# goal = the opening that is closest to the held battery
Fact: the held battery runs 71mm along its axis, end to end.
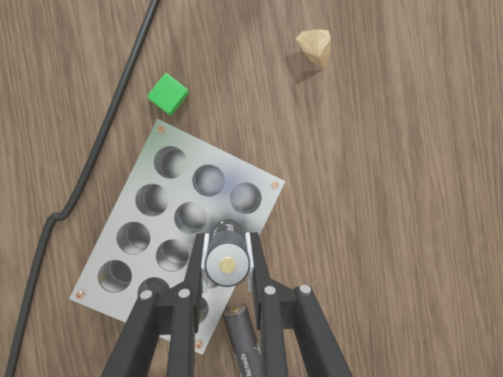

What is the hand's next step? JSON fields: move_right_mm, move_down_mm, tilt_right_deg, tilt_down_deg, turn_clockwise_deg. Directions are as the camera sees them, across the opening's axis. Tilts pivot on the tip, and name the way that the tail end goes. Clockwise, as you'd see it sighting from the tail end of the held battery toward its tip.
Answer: {"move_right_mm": 0.5, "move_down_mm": 0.2, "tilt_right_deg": 0, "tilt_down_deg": 0, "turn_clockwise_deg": 0}

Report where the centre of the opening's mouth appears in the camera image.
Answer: (228, 235)

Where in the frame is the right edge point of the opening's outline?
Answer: (244, 235)

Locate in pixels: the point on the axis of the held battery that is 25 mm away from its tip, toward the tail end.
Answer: (227, 243)

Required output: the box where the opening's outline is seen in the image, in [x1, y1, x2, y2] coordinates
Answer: [211, 219, 244, 251]

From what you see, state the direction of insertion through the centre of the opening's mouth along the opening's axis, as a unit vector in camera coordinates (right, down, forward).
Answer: [-0.09, -0.02, 1.00]

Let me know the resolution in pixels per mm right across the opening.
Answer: 1.4

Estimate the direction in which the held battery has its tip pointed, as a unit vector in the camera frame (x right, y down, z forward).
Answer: [-0.09, -0.02, 1.00]

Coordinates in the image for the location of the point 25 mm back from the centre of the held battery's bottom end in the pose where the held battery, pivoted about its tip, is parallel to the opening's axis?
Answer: (227, 243)

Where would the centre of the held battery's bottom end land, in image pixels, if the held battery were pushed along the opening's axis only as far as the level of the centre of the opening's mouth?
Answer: (227, 235)
